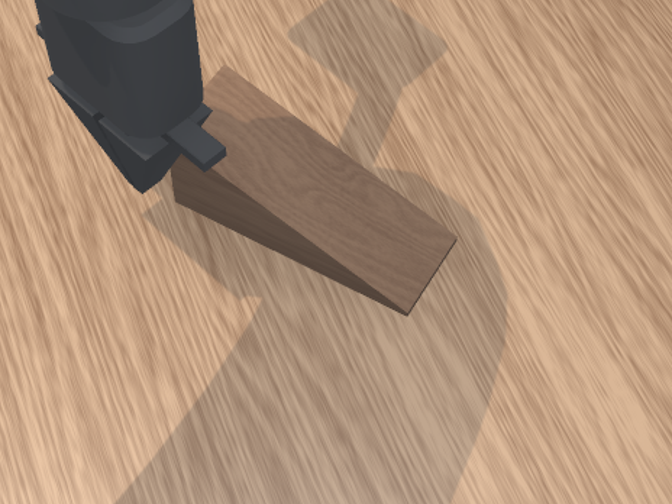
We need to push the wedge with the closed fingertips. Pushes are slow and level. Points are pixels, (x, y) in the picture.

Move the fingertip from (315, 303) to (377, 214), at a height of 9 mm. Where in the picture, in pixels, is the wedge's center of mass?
(280, 183)

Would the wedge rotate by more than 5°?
Yes.
